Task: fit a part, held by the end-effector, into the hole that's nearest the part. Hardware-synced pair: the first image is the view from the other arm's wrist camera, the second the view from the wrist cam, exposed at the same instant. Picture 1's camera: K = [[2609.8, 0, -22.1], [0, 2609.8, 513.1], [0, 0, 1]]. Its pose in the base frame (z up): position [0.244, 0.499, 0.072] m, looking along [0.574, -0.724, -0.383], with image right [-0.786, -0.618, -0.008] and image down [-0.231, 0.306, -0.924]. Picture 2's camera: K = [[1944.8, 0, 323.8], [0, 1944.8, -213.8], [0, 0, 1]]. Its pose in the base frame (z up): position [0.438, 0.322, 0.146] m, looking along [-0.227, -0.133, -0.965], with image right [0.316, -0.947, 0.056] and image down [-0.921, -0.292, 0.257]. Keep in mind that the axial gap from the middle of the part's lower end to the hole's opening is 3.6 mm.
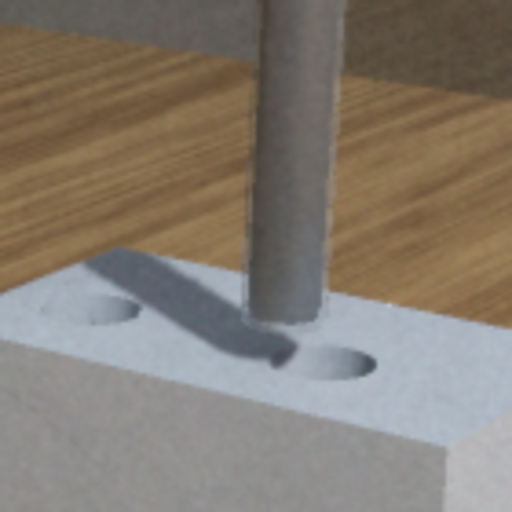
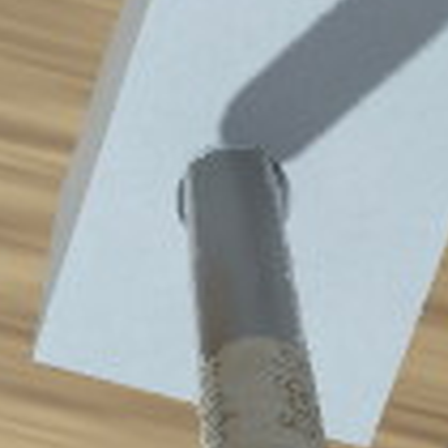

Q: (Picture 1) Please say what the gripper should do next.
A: Swing the part's back end 3° nearer to the camera, pivoting on its tip. Move the part 4 mm to the right. Then guide it straight in.
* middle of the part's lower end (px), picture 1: (283, 323)
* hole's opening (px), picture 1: (322, 362)
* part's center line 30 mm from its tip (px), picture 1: (300, 3)
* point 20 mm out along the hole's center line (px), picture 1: (332, 155)
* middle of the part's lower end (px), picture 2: (229, 178)
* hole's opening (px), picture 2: (234, 200)
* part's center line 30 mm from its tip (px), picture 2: (253, 370)
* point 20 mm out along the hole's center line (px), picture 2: (237, 319)
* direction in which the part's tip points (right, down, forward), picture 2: [-0.11, -0.26, 0.96]
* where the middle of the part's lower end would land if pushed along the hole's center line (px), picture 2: (228, 160)
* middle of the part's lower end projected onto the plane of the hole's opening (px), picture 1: (281, 360)
